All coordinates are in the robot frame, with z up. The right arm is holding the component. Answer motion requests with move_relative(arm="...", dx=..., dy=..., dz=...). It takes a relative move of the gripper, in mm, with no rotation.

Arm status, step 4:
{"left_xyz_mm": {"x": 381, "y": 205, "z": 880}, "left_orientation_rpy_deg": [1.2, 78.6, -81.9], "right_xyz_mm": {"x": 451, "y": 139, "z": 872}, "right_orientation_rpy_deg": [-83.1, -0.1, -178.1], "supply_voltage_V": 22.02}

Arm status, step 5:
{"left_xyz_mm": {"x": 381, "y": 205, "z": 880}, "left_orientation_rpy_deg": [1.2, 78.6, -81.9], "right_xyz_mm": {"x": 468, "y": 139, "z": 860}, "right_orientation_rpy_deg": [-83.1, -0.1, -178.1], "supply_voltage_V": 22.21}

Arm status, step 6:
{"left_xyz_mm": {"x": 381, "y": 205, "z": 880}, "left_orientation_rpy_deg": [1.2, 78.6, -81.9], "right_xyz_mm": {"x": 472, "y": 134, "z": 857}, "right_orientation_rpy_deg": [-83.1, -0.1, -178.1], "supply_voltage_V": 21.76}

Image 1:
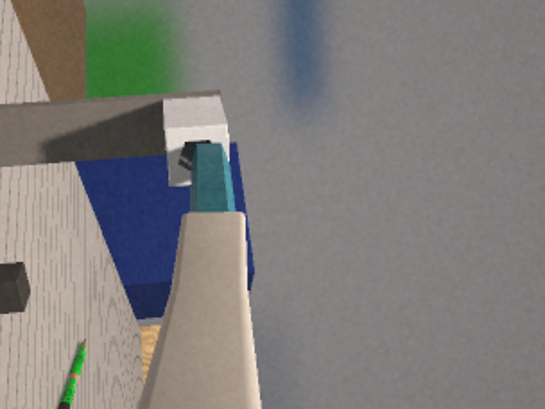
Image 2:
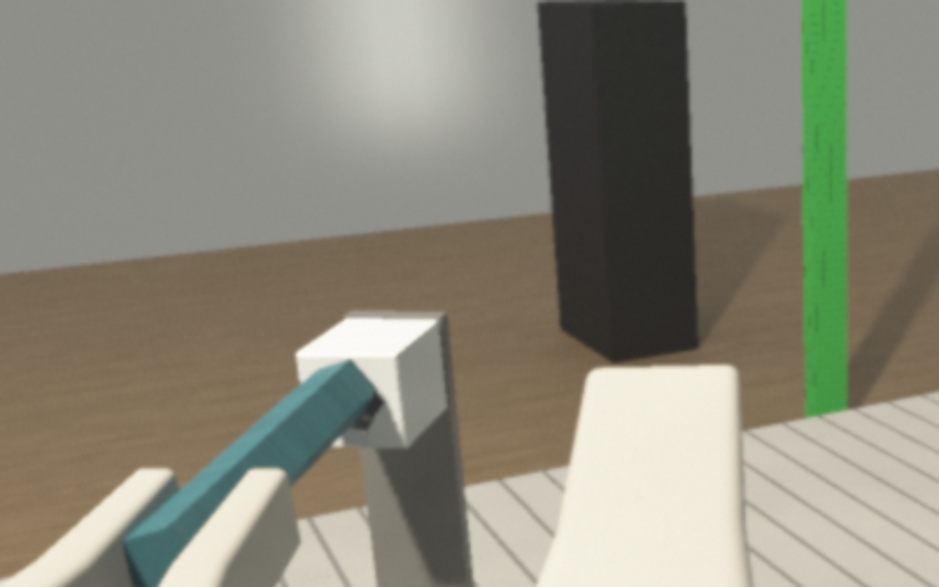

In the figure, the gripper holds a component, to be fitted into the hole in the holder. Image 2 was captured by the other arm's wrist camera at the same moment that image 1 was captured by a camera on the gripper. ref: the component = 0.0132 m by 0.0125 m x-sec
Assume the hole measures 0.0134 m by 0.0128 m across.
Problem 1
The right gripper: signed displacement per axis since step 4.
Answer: {"x": 21, "y": -5, "z": -15}
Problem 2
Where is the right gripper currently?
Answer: {"x": 472, "y": 134, "z": 857}
